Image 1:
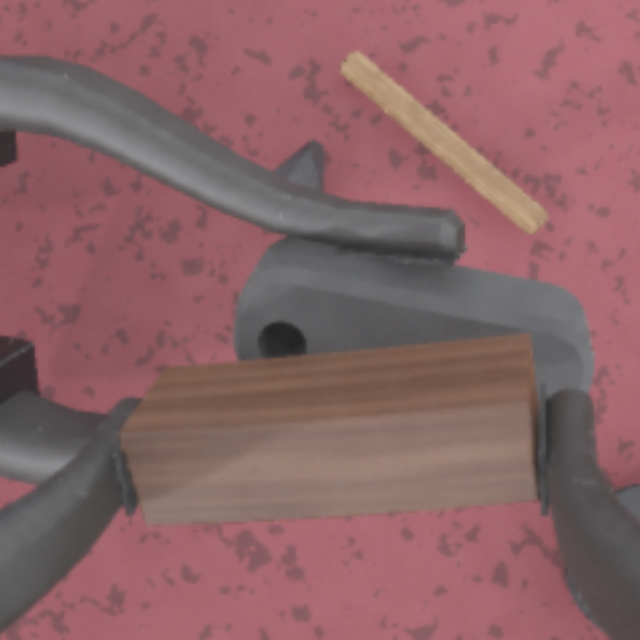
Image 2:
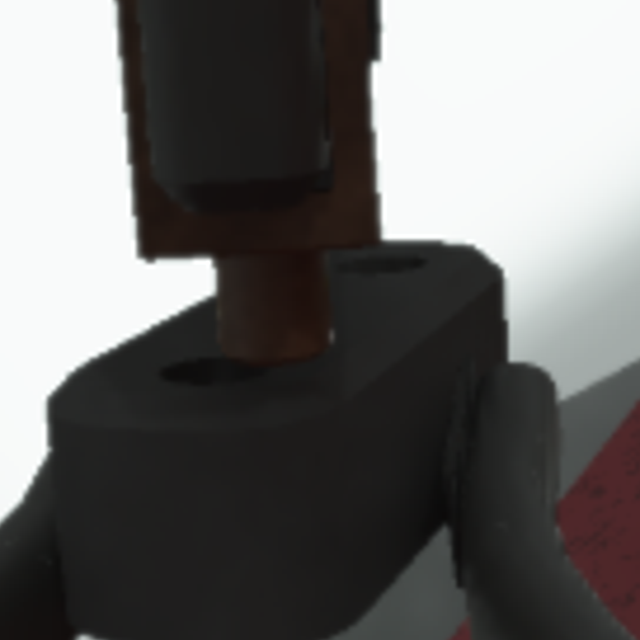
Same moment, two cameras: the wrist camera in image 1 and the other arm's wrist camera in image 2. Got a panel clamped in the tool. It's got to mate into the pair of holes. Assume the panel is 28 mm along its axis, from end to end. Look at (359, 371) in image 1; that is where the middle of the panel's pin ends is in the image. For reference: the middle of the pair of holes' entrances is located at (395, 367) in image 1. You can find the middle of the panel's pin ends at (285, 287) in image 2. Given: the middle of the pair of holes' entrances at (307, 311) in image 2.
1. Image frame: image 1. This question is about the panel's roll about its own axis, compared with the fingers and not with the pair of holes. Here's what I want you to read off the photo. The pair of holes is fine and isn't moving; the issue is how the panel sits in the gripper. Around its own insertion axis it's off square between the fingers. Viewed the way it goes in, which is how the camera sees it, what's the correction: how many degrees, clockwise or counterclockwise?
4.0 degrees clockwise
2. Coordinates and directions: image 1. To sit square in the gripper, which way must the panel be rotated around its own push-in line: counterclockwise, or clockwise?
It must be rotated clockwise, by 4.0 degrees.
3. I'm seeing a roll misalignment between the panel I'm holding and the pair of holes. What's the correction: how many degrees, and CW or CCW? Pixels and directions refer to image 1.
19.2° CW
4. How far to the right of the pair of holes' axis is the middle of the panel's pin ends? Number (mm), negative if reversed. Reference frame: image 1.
-4.8
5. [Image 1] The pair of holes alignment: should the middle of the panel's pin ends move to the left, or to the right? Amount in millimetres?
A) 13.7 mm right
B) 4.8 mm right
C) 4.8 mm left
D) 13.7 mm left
B
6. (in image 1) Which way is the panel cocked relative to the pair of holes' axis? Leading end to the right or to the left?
Right
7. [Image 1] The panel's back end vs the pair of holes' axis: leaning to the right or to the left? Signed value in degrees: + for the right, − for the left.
-2.2
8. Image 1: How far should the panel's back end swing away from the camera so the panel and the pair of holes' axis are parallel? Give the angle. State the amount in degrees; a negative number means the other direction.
0.0
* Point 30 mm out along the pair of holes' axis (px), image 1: (374, 474)
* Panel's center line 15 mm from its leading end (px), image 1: (342, 420)
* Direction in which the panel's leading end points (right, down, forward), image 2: [0.06, 0.99, 0.09]
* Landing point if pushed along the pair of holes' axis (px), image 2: (288, 327)
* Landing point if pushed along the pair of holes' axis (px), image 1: (361, 363)
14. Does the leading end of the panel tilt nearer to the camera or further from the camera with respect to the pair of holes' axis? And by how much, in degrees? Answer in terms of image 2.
2.1° further
